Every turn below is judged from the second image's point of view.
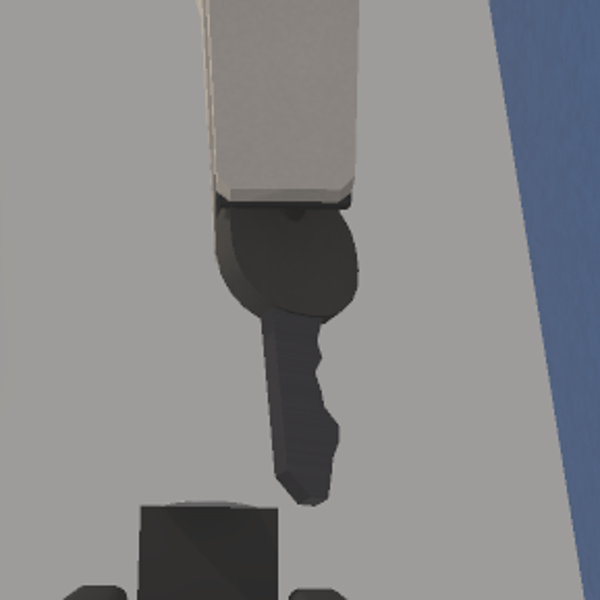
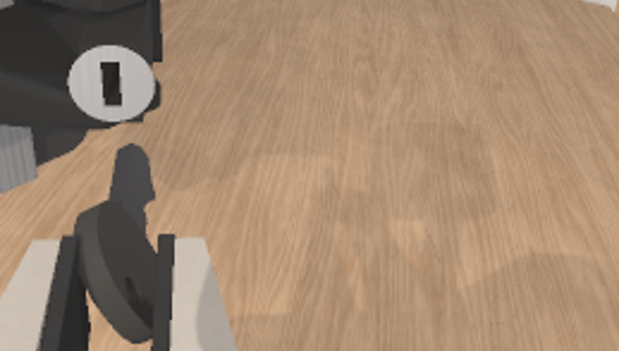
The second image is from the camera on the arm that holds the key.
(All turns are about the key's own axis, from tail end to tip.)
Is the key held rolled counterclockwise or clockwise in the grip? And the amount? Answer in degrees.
counterclockwise, 28.7 degrees
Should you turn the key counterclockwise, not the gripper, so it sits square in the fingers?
no
